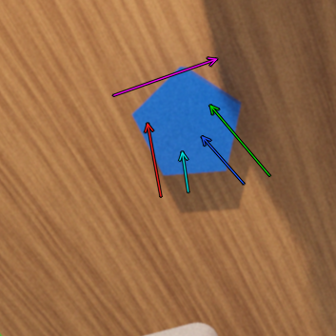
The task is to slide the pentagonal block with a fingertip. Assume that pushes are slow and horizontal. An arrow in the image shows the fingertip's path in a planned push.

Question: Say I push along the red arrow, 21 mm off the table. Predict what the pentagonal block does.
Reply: It slides, and turns clockwise by about 40° (seen from above).

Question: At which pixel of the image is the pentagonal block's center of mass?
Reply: (191, 125)

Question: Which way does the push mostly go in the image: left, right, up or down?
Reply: up

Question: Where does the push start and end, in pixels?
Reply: From (160, 196) to (147, 123)
